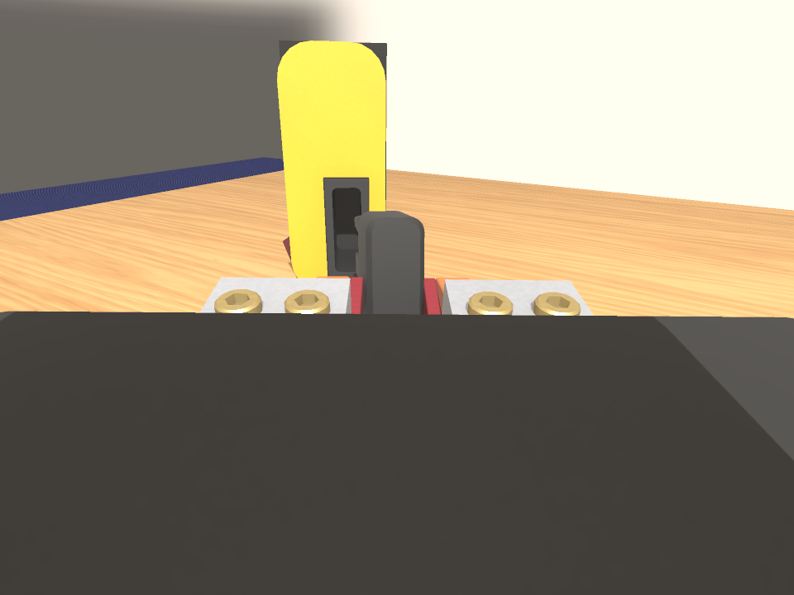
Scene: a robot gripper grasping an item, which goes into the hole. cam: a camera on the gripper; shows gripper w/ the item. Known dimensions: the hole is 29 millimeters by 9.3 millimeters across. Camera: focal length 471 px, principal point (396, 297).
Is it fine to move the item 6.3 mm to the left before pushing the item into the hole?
No. Swing the item's rear end 5° to the left and 9° further from the camera, pivoting on its tip. Then make that move, and push it straight in.
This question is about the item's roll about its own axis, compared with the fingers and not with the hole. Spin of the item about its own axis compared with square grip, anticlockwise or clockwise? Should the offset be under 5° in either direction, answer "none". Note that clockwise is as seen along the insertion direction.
none
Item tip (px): (370, 261)
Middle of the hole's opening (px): (347, 231)
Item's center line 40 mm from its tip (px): (393, 298)
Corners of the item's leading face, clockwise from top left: (354, 216), (383, 216), (384, 304), (356, 305)
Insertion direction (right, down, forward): [-0.09, -0.40, 0.91]
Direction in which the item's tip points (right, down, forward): [-0.17, -0.25, 0.95]
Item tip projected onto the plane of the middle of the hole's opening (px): (366, 231)
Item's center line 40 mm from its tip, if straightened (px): (378, 328)
